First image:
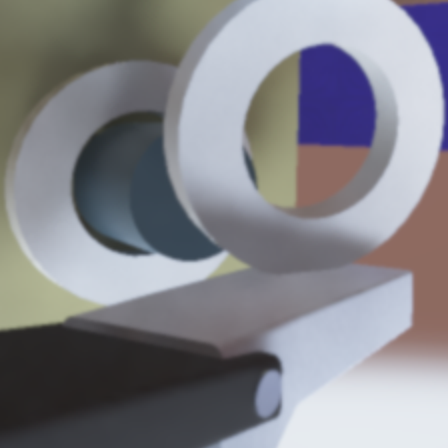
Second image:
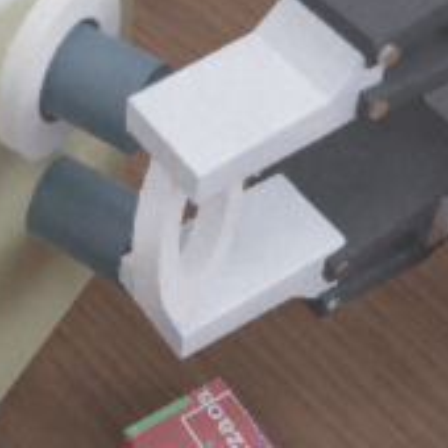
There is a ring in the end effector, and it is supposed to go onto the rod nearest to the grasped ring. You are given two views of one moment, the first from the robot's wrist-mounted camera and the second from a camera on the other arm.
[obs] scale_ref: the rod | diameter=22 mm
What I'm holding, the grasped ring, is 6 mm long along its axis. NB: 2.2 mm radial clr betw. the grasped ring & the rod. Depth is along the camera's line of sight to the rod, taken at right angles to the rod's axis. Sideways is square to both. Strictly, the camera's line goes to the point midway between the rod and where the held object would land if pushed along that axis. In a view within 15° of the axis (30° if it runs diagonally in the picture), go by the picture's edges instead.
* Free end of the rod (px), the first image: (197, 192)
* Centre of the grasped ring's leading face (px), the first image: (305, 124)
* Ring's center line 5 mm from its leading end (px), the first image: (321, 131)
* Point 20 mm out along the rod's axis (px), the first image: (262, 204)
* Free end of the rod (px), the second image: (148, 109)
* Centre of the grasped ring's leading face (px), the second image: (177, 205)
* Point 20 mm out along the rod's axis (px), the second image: (231, 150)
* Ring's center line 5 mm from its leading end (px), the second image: (199, 212)
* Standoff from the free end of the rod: 13.9 mm
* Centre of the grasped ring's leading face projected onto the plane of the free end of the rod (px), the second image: (121, 175)
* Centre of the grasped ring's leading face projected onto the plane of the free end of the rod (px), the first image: (259, 123)
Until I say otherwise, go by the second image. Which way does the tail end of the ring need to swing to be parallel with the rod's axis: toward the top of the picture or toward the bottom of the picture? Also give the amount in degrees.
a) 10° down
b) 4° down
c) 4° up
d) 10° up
a
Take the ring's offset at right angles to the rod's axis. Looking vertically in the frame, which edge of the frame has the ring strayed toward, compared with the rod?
The bottom edge
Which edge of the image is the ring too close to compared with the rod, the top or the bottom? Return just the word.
bottom
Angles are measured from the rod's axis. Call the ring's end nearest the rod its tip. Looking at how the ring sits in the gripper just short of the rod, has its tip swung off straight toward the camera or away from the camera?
Its tip has swung 5° away from the camera.
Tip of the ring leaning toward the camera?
No
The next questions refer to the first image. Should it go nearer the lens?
Yes
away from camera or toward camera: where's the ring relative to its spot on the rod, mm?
away from camera, 9.9 mm
